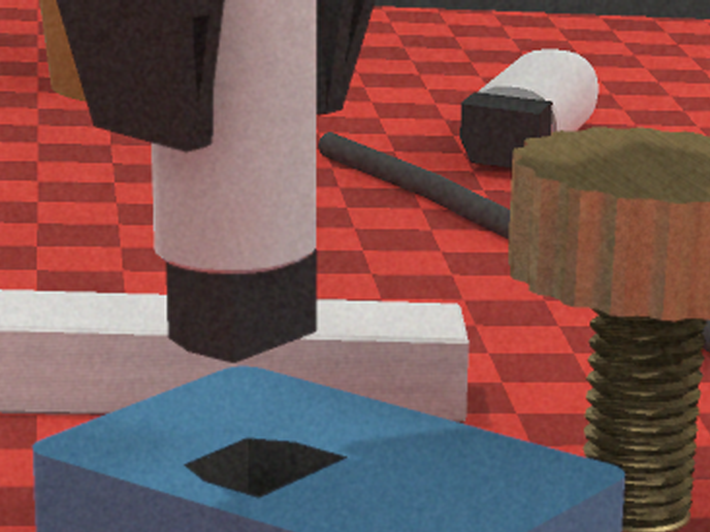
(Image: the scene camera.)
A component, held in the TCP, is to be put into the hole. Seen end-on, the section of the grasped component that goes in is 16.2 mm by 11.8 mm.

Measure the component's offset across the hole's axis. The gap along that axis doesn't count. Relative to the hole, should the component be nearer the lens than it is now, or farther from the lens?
Farther
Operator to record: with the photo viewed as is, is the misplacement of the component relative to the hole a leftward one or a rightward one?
Leftward
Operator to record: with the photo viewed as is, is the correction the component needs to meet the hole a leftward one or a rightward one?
Rightward
